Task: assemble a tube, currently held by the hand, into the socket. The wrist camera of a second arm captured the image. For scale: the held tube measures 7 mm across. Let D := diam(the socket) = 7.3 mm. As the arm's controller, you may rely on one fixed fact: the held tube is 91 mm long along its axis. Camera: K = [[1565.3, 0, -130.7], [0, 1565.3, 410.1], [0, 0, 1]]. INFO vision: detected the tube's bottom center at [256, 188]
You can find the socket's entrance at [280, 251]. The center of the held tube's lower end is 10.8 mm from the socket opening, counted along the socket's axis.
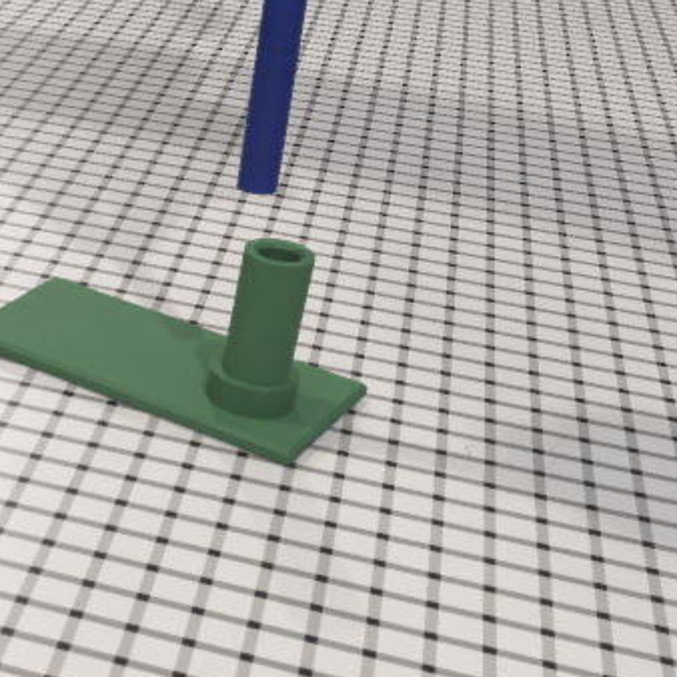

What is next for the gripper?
Tilt the tube's upper end 2° right, pivoting on its bottom. Shift the tube 6 mm right and 1 mm to the near side. Then guide it straight in.
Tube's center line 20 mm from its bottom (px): [274, 75]
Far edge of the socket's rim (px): [281, 244]
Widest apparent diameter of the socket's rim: 43 px
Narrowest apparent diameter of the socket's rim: 15 px
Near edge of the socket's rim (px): [278, 259]
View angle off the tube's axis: 71°
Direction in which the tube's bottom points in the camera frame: [-0.03, 0.89, 0.46]
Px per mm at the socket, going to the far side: 2.1
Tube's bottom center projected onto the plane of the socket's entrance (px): [245, 244]
